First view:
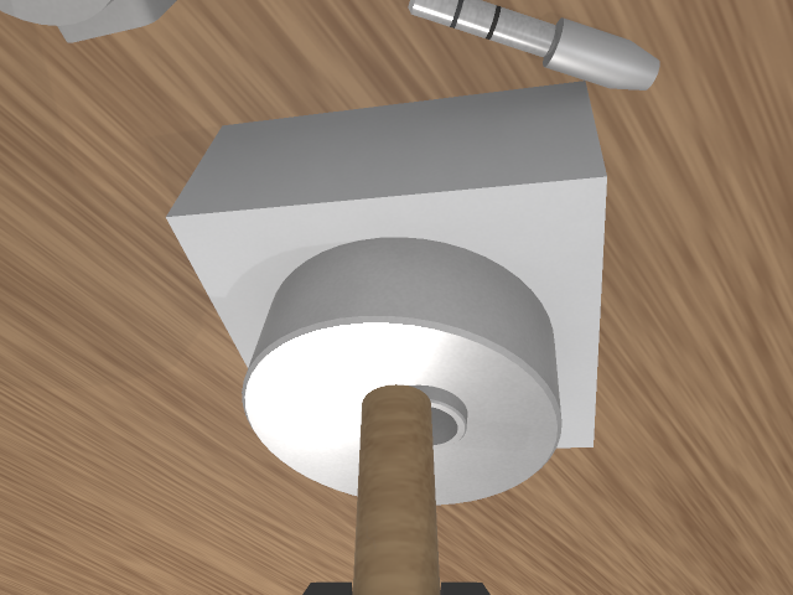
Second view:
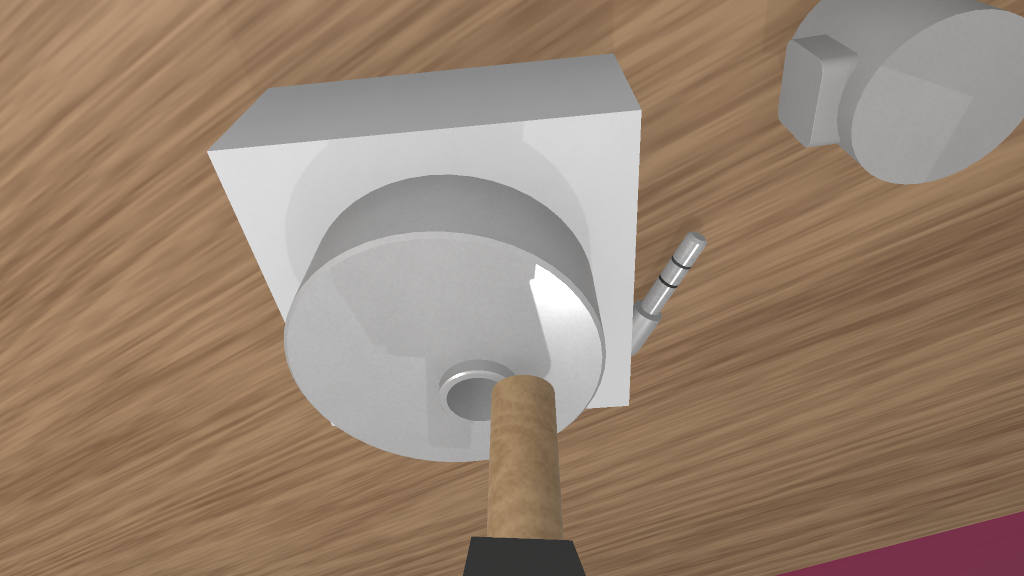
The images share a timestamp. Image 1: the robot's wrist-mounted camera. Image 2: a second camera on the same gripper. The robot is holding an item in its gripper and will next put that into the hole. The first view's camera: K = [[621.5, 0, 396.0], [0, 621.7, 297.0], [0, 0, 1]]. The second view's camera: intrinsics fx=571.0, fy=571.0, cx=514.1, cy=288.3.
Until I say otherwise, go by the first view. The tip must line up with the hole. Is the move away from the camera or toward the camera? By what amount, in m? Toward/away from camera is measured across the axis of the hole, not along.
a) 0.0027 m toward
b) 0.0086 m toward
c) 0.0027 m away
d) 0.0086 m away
d
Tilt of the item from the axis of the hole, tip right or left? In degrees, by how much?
6 degrees left
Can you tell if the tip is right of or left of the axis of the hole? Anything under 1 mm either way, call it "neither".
left
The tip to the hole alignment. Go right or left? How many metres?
0.0055 m right
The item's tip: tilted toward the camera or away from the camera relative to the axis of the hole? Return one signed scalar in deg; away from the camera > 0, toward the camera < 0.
0
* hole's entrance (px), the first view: (422, 426)
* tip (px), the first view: (396, 405)
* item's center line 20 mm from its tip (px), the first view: (396, 506)
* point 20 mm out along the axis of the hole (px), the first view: (413, 522)
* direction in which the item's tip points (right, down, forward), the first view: [0.00, -0.70, 0.71]
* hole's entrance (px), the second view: (479, 400)
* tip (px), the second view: (523, 393)
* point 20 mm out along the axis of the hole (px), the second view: (474, 483)
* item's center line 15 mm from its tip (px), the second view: (524, 460)
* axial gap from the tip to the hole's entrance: 0.0020 m
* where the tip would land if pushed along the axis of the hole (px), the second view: (523, 386)
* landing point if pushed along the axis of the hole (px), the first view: (397, 397)
